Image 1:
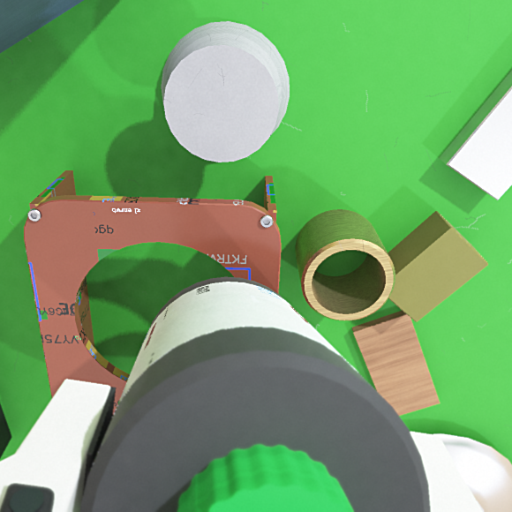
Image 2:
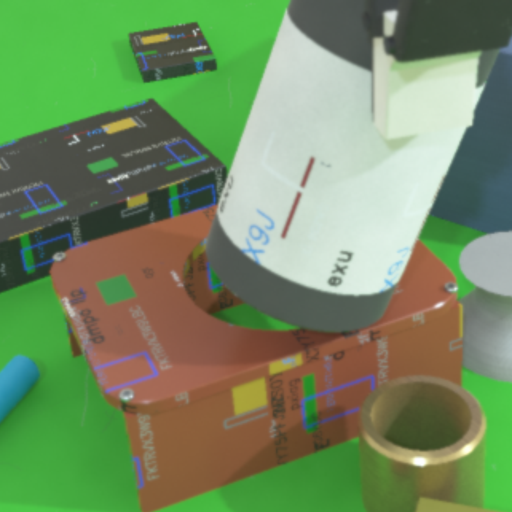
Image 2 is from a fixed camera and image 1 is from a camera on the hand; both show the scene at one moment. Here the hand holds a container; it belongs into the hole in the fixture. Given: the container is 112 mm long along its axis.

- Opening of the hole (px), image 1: [163, 321]
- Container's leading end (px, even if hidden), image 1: [226, 358]
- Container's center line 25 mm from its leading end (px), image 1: [231, 381]
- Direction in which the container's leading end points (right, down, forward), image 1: [-0.10, -0.07, 0.99]
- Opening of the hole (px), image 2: [281, 266]
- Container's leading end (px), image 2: [294, 275]
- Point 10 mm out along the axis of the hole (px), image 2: [279, 241]
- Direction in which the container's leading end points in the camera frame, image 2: [-0.29, 0.87, 0.40]
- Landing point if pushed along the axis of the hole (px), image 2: [297, 311]
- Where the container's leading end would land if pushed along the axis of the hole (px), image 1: [228, 335]
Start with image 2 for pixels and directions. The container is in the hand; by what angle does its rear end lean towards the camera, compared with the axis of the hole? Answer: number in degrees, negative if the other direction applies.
-3
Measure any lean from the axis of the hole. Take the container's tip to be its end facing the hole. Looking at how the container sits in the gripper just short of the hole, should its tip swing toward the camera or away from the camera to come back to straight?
Its tip should swing 3° away from the camera.
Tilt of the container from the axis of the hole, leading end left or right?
Left
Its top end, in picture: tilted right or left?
right
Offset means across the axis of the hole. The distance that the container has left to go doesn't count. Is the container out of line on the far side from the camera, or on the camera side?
On the camera side, 24.3 mm.
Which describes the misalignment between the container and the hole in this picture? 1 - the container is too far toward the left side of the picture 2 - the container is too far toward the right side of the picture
2
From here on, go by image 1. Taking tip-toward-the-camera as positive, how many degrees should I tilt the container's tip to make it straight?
22 degrees
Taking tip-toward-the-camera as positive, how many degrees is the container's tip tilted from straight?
-22 degrees
